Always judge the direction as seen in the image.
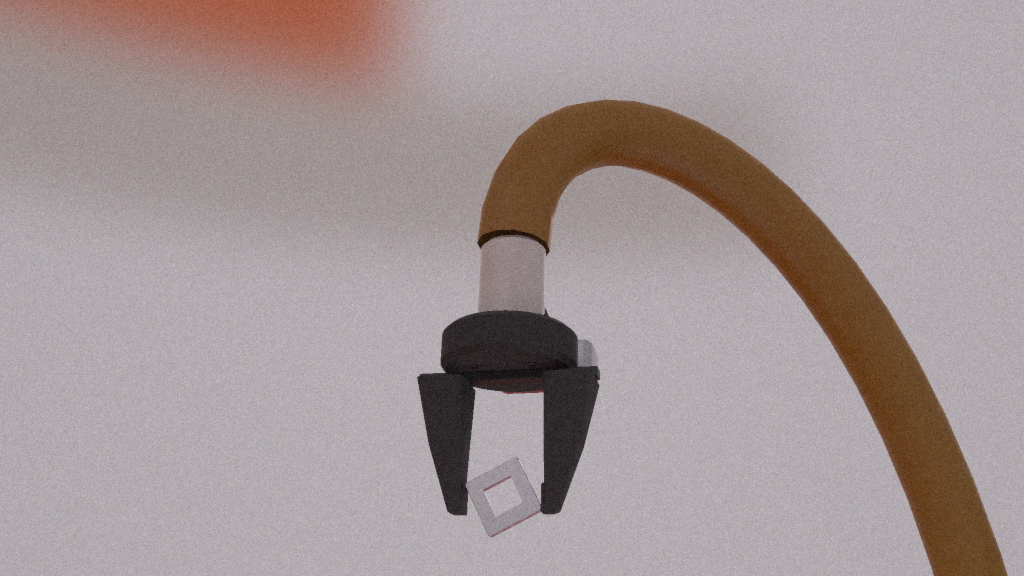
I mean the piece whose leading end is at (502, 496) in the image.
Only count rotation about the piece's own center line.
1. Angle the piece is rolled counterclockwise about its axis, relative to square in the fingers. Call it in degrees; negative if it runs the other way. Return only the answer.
27
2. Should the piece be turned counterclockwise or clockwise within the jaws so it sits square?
clockwise
